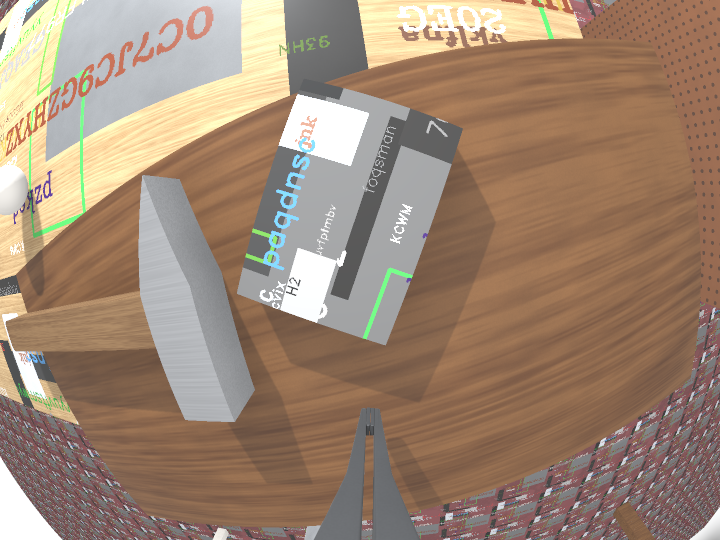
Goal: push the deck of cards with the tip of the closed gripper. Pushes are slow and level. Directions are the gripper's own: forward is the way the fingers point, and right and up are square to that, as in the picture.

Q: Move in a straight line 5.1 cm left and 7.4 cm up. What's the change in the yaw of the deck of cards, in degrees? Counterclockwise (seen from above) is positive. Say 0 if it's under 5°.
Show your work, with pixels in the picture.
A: The push goes from (370, 412) to (260, 266).
In the picture, it goes mostly up.
The center of mass is at (346, 210).
The push's line passes left of the center of mass.
Pushing up, left of the center of mass, turns it clockwise.
Answer: -21
